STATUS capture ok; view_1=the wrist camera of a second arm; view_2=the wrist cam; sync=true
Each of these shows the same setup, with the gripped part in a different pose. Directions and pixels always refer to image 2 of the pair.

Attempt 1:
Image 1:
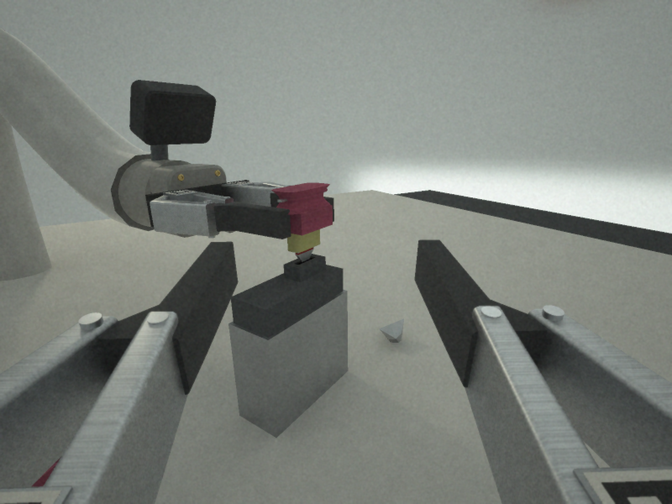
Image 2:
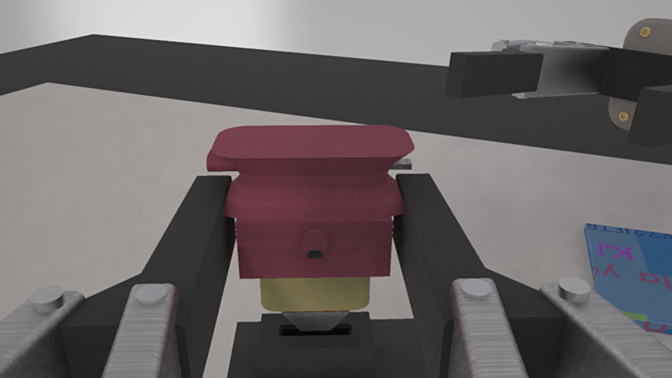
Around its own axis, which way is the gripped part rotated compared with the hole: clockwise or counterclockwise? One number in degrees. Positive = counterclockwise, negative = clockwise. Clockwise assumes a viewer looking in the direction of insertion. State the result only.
0

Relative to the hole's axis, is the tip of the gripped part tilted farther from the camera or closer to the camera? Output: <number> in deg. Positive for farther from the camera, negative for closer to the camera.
0

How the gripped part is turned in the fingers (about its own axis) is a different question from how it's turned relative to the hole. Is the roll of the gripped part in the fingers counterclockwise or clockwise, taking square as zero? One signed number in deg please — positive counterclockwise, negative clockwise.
0
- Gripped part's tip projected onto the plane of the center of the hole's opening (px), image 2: (315, 329)
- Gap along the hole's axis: 0.2 mm

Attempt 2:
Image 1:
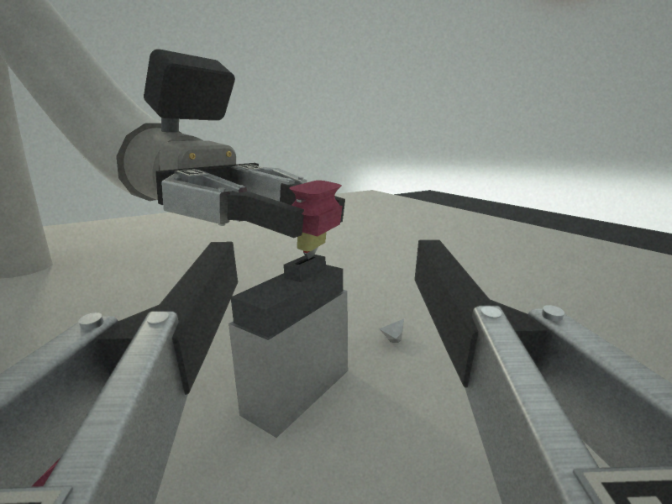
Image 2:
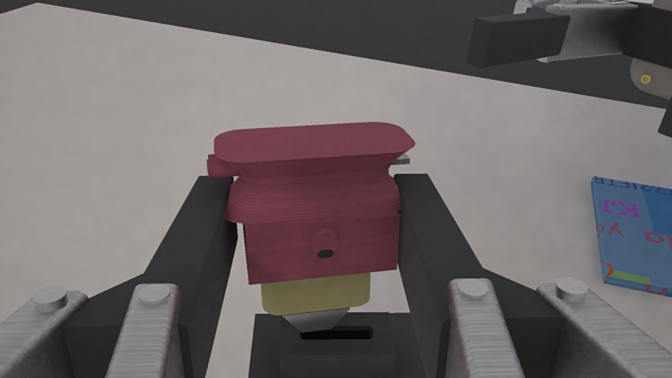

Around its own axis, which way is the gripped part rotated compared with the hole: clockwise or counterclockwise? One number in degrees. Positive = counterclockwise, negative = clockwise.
9

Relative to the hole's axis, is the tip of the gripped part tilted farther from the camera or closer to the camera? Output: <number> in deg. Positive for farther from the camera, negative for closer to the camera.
-8

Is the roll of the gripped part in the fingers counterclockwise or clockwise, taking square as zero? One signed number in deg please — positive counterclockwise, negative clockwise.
9
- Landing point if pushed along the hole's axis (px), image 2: (316, 331)
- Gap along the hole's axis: 0.8 mm

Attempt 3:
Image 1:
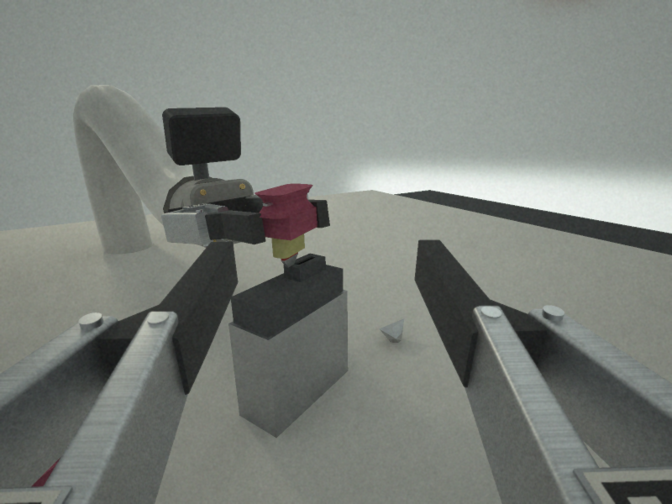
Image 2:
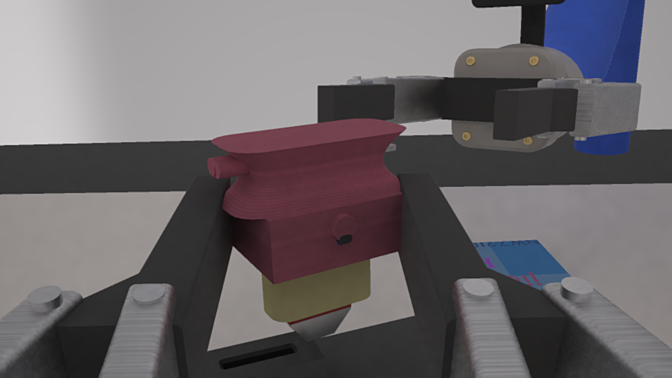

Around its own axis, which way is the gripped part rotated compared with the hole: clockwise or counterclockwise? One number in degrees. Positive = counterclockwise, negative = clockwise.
9

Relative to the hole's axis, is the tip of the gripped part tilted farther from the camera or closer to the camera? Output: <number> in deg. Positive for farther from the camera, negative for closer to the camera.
0

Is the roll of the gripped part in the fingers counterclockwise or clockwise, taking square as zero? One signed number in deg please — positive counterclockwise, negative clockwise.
27
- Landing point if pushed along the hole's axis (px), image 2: (320, 340)
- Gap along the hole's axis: 1.1 mm

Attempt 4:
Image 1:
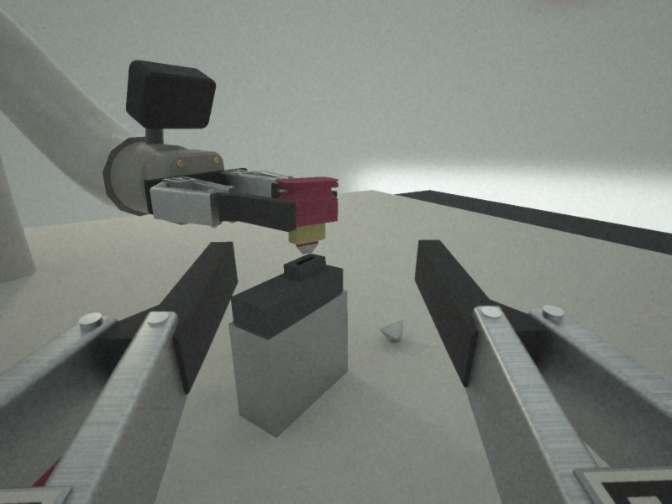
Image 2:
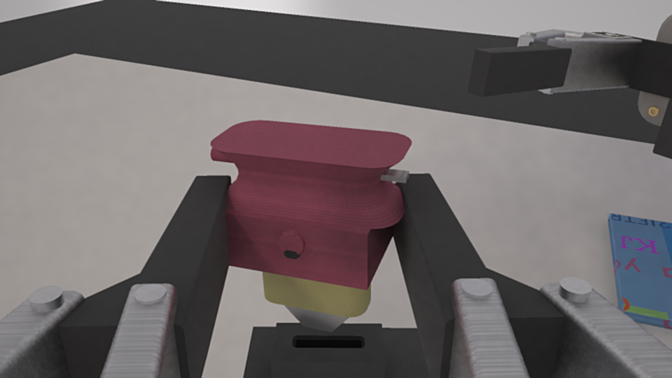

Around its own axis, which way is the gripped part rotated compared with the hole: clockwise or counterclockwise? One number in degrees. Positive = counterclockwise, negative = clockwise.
-18

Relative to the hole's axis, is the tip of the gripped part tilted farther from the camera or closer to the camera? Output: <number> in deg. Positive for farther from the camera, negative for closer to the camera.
-2

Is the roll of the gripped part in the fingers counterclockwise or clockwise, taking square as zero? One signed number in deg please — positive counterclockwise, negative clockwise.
-21
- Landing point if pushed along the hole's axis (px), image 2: (318, 341)
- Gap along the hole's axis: 4.5 mm

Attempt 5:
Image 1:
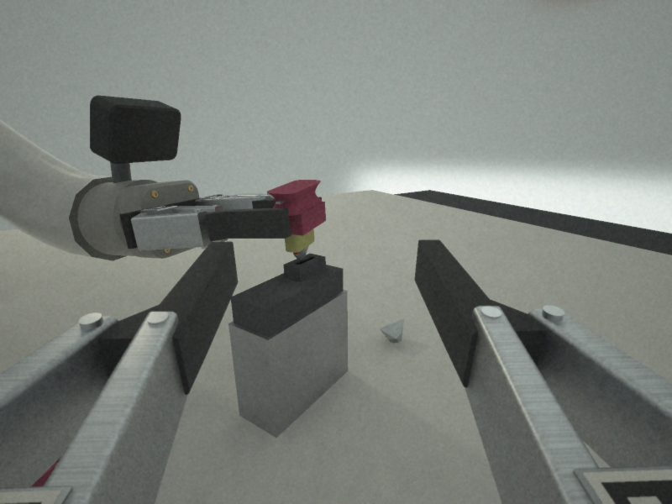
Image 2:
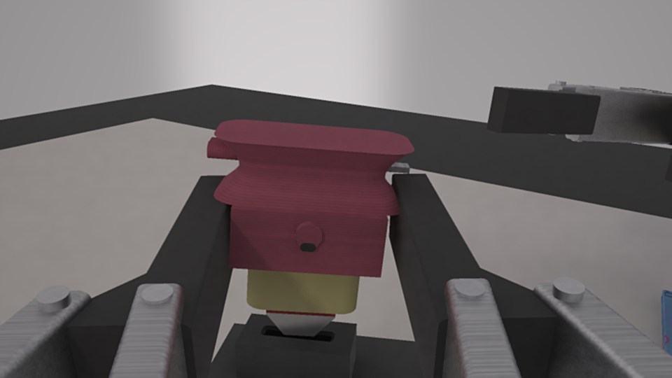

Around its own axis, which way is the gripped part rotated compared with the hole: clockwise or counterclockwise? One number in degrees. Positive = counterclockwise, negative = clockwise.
11

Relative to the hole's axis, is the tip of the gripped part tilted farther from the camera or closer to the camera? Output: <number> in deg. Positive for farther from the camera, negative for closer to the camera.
1

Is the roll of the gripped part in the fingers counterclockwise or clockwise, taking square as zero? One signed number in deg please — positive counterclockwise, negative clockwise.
0
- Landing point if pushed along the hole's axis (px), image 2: (299, 338)
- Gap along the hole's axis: 1.3 mm
